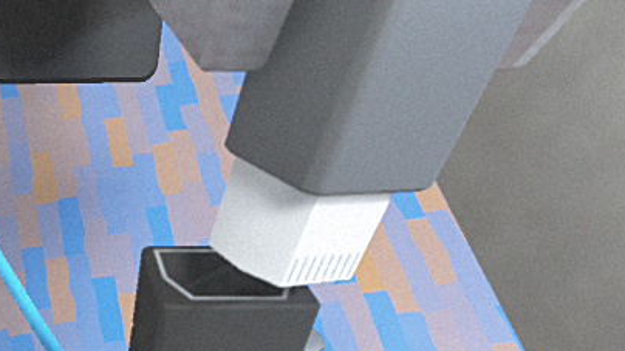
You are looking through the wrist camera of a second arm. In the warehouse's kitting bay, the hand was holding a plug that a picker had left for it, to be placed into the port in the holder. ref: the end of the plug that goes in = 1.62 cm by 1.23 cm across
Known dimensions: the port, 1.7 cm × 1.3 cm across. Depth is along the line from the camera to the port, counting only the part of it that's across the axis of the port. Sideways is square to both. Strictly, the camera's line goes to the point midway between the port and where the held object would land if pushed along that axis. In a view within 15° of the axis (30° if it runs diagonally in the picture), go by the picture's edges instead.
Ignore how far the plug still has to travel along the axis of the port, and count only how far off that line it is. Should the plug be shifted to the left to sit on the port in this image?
Yes
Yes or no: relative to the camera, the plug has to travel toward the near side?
No
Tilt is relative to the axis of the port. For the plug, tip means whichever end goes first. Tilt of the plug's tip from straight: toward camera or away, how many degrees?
Toward, 4°
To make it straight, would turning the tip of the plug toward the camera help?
No
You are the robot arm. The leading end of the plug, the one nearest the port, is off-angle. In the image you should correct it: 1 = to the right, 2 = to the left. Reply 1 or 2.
1
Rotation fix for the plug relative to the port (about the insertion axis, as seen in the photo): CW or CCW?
CW
